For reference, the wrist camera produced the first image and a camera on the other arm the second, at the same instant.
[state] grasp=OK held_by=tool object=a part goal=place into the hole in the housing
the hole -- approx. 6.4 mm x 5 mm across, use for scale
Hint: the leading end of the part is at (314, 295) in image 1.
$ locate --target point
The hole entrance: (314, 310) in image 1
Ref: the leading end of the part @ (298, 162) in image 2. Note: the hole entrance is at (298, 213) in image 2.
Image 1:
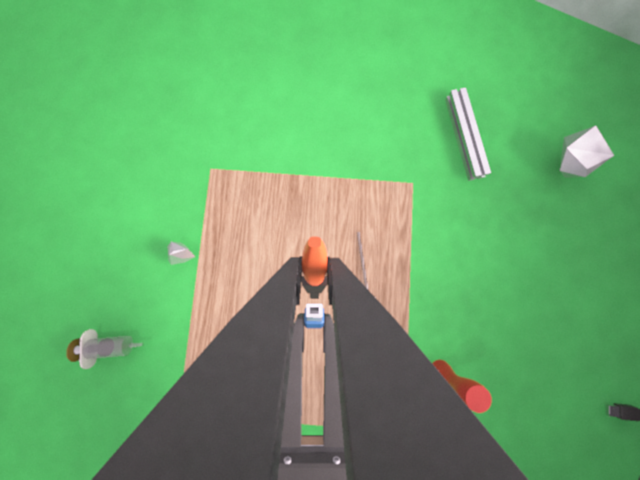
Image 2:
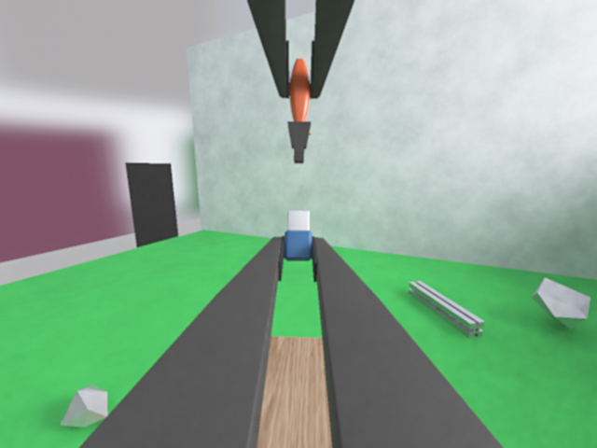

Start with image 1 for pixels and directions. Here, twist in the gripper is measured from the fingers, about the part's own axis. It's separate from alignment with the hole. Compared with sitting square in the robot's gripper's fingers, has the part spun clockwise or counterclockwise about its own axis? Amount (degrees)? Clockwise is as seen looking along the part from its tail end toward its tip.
Unclear from this view: probably between 23 degrees clockwise and 6 degrees counterclockwise. I'd look again from closer, or from another side.
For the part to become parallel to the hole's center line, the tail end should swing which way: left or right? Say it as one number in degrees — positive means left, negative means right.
0
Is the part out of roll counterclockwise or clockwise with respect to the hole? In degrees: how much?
Hard to tell from this view: somewhere between 15 degrees clockwise and 14 degrees counterclockwise. A closer look or another angle would help.
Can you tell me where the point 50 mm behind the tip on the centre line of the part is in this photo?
(314, 255)
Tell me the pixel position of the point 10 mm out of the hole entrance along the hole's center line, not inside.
(314, 305)
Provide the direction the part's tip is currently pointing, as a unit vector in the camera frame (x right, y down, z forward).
[-0.02, 0.52, 0.86]
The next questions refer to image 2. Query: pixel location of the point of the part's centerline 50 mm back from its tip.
(299, 80)
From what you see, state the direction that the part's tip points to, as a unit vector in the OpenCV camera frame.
[-0.01, 0.98, -0.20]
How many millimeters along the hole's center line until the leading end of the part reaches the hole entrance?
27.7 mm
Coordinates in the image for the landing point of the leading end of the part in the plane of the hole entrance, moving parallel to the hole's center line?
(297, 213)
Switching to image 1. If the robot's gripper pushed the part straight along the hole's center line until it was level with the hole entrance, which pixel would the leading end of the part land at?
(313, 310)
